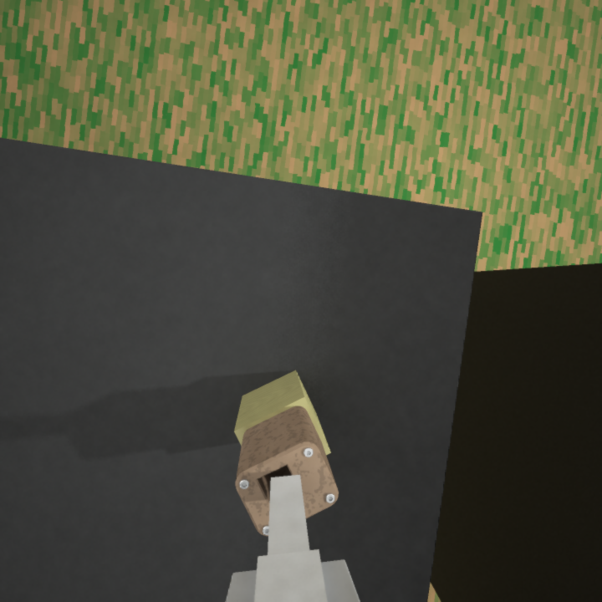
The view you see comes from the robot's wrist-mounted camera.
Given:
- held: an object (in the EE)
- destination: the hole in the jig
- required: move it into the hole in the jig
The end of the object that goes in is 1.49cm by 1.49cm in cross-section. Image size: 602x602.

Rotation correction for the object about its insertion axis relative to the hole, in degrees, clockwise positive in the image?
-21
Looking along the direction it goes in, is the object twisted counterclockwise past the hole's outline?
No.
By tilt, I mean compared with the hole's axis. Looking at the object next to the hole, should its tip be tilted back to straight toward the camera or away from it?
Its tip should be tilted back toward the camera.
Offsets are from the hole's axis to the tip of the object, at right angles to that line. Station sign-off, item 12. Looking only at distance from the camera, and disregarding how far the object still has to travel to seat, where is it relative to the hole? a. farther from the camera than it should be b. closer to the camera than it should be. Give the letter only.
b
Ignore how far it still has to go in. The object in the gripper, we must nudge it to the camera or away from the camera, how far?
Away from the camera, 2 mm.
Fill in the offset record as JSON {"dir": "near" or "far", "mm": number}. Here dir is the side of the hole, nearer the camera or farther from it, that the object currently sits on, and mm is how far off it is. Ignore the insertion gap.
{"dir": "near", "mm": 2}
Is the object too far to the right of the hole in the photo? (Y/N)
Y
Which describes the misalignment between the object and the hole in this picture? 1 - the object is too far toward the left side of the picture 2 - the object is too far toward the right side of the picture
2
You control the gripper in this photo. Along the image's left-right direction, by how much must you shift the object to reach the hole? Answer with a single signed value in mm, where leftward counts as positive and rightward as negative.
+4 mm
